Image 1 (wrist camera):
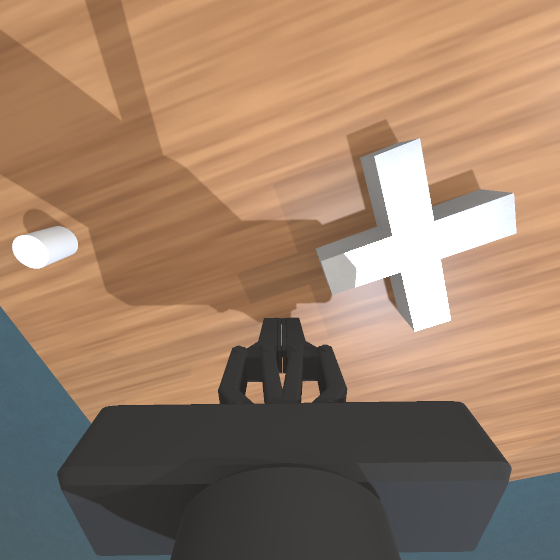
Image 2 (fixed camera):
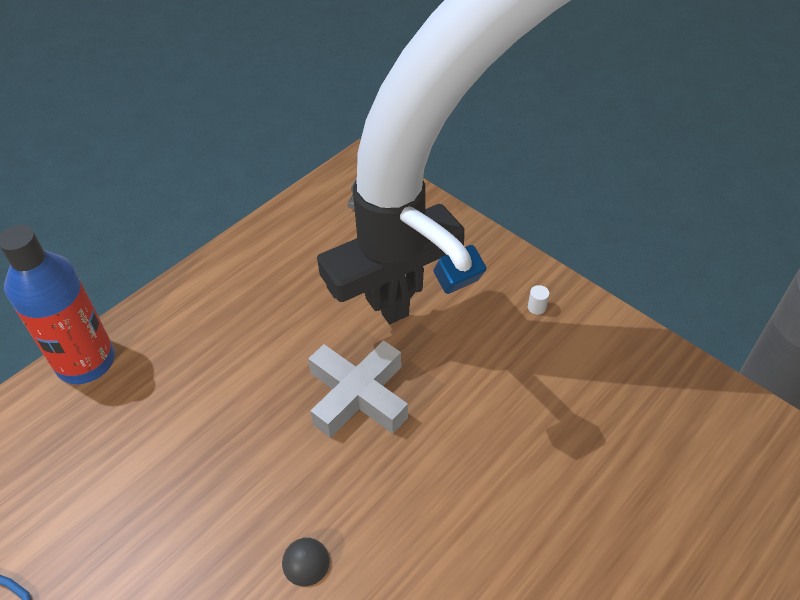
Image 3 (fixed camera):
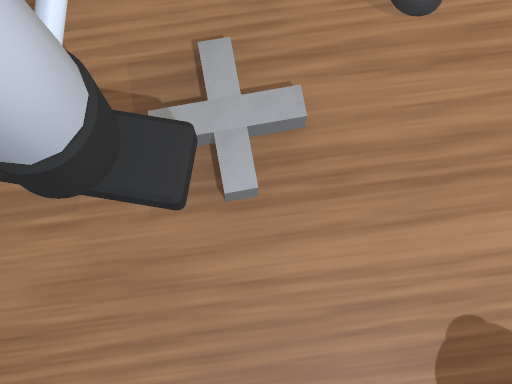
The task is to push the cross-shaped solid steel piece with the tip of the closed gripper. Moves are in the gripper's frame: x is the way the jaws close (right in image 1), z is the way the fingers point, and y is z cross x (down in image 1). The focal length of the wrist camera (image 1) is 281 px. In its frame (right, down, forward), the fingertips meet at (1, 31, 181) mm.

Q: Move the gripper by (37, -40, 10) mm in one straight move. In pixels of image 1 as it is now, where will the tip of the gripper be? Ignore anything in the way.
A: (340, 263)

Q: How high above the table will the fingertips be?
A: 5 mm

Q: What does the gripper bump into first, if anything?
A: The cross-shaped solid steel piece
